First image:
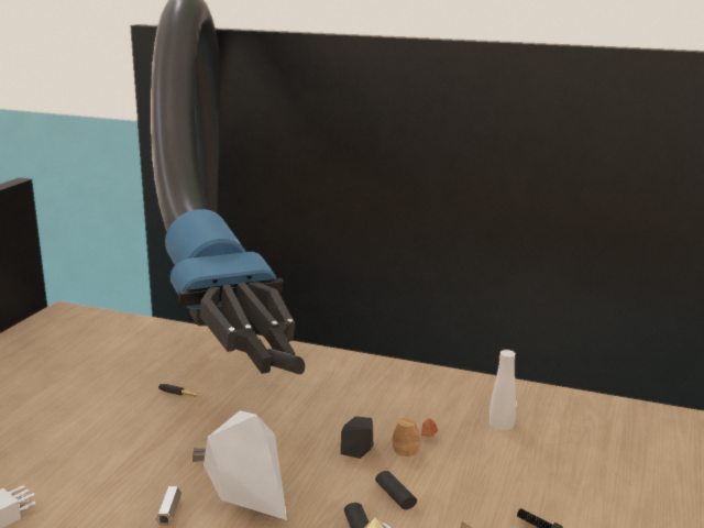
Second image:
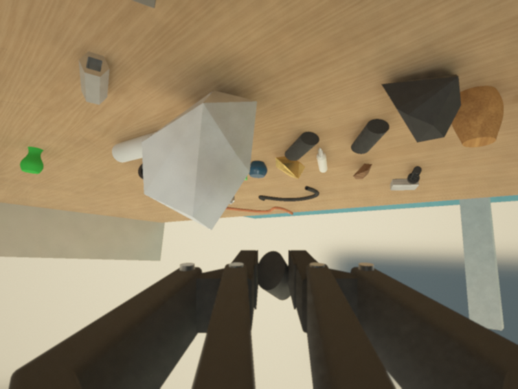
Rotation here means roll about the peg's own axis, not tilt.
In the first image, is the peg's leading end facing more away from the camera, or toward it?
toward
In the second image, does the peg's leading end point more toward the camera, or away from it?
away
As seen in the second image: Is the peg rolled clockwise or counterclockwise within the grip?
clockwise
